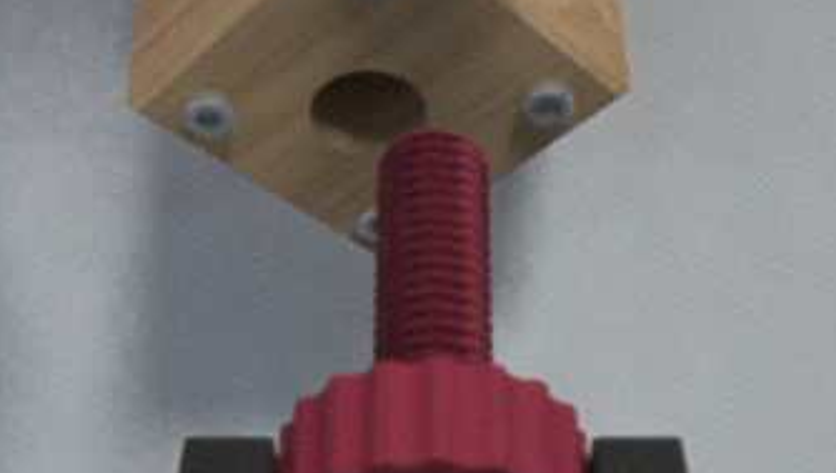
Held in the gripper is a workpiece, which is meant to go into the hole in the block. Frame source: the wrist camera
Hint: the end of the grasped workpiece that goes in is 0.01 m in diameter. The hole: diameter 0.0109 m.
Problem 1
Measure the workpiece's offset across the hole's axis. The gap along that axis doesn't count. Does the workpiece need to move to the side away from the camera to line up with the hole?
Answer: Yes

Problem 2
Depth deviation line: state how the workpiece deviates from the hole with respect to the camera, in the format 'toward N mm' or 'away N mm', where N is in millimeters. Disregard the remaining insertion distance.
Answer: toward 1 mm

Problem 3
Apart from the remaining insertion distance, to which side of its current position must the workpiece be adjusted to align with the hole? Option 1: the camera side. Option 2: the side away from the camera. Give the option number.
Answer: 2

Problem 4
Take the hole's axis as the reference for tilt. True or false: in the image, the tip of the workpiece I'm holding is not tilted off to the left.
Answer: True

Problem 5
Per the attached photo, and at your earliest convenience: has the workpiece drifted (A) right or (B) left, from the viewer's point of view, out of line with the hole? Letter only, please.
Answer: A
